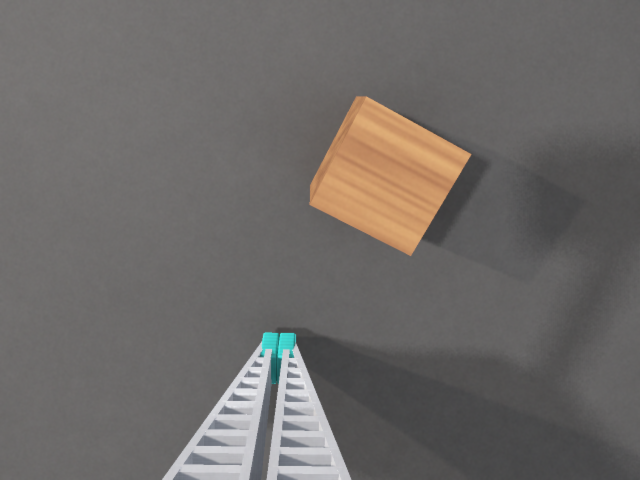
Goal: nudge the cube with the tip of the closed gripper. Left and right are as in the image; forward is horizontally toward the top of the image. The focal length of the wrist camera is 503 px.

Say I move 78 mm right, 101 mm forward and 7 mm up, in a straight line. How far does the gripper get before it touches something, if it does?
About 51 mm

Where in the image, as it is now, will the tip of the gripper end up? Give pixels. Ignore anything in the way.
(521, 63)

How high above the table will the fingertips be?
15 mm
